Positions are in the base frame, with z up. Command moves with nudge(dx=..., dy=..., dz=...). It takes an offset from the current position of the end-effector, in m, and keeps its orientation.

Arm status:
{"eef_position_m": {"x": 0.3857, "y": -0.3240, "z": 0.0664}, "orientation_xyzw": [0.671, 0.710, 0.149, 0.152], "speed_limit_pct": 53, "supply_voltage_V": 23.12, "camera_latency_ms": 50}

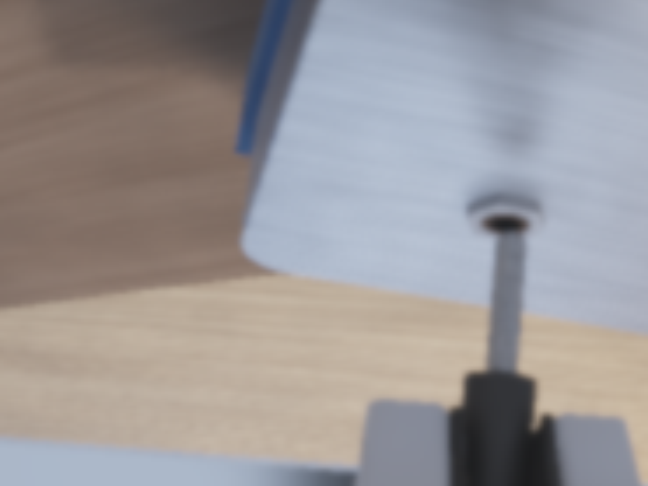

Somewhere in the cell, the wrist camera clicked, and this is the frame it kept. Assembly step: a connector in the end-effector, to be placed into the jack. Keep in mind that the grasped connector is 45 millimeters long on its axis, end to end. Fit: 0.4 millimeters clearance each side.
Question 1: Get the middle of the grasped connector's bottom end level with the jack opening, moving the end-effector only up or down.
nudge(dx=0.0000, dy=0.0000, dz=-0.0042)
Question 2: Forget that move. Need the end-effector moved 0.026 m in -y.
nudge(dx=0.0000, dy=-0.0260, dz=0.0000)
